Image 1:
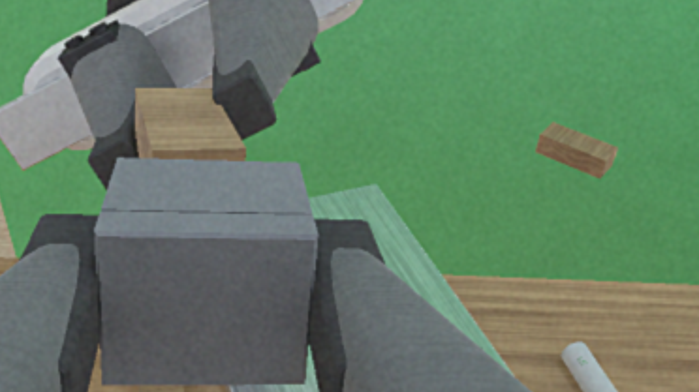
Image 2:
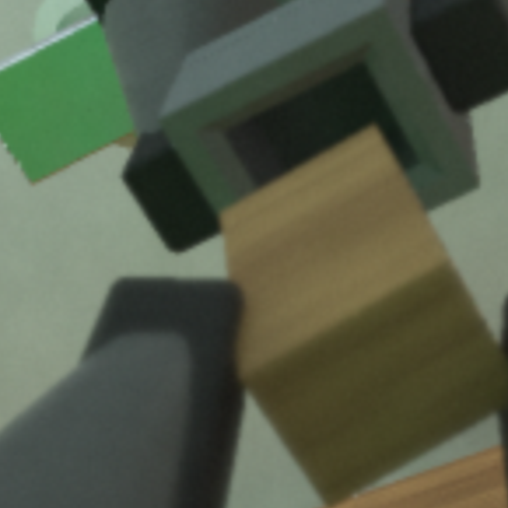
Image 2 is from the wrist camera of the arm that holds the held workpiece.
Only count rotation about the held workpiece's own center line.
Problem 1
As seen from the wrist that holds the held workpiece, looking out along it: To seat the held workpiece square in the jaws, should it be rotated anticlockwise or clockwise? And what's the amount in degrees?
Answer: clockwise, 31°

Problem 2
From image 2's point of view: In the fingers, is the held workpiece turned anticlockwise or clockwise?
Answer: anticlockwise
